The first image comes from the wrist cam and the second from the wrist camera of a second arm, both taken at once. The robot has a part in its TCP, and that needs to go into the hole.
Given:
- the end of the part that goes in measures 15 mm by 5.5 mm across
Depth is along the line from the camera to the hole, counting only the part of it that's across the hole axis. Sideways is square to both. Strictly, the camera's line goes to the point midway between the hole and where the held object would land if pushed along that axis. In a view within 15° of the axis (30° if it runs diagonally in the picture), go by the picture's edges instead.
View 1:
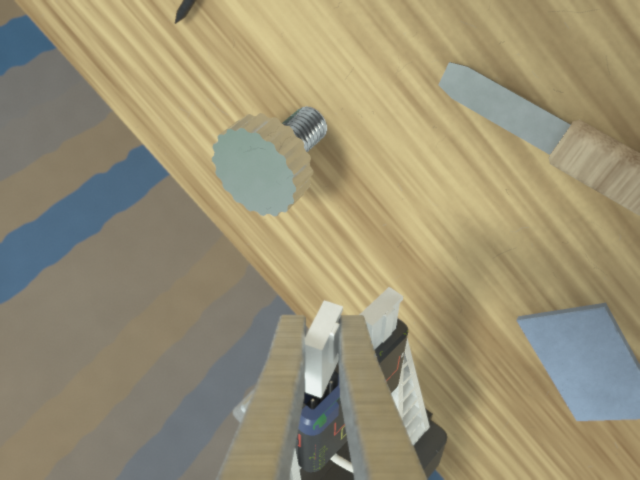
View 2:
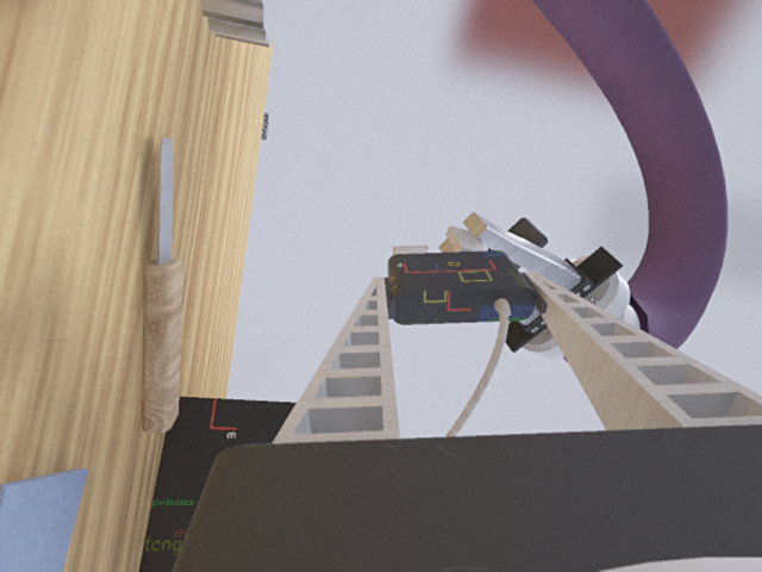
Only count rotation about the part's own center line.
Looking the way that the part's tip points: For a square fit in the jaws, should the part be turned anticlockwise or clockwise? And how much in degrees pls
21.9 degrees anticlockwise
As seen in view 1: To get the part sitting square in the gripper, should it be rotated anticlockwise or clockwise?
anticlockwise
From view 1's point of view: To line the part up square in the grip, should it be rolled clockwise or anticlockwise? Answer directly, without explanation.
anticlockwise
